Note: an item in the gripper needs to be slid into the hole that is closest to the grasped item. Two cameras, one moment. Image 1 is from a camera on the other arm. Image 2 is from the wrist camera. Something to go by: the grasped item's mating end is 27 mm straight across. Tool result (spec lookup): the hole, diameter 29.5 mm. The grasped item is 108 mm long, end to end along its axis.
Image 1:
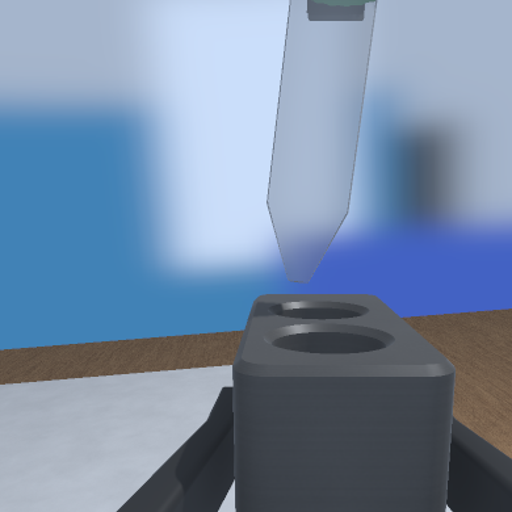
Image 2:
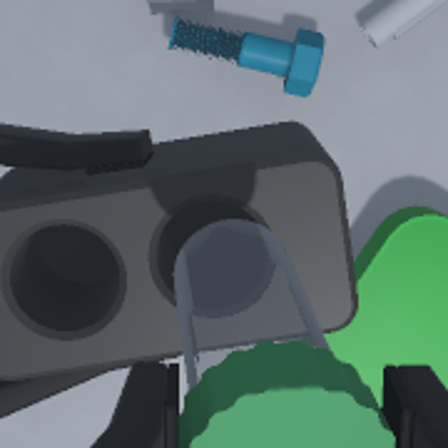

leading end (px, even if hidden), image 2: (222, 238)

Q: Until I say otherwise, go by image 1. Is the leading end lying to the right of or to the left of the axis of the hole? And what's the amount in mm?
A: left, 6.8 mm

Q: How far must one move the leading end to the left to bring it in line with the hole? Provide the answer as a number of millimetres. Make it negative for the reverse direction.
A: -6.8
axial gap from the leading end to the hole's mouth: 8.7 mm

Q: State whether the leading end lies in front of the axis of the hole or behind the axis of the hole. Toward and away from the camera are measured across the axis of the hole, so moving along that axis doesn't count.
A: behind
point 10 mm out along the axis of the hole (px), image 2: (212, 267)

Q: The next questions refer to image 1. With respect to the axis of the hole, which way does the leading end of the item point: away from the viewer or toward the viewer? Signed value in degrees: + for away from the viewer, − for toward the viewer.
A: -4

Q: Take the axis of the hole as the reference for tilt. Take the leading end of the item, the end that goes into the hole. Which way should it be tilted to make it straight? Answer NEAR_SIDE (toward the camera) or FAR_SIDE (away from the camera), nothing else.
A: FAR_SIDE
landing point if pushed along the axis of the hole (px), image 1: (297, 307)
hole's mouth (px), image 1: (318, 309)
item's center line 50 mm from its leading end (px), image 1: (317, 126)
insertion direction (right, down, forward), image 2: [0.03, -0.24, 0.97]
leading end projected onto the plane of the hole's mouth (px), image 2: (221, 230)
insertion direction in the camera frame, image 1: [0.00, 0.98, 0.21]
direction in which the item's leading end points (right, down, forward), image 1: [-0.12, 0.98, 0.14]
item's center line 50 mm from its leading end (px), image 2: (245, 322)
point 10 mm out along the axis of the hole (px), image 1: (318, 279)

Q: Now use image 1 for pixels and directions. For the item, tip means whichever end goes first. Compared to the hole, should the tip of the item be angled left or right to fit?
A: Right.

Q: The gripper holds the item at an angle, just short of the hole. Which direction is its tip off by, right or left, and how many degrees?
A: Left, 7 degrees
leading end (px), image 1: (298, 281)
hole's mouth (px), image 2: (212, 257)
